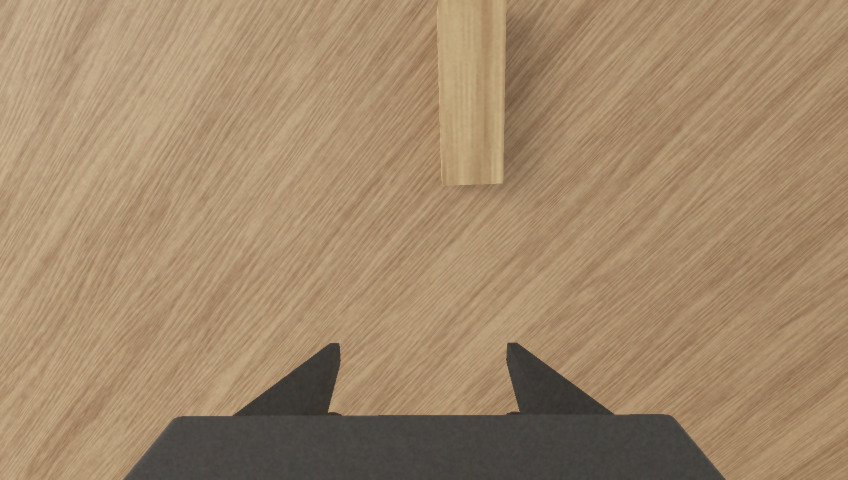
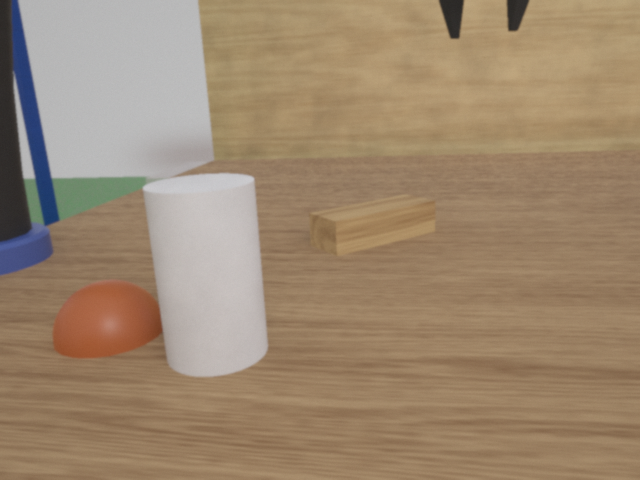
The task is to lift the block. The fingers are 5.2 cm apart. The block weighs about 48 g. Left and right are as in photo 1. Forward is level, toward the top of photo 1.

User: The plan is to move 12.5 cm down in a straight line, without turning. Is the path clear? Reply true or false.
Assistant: true
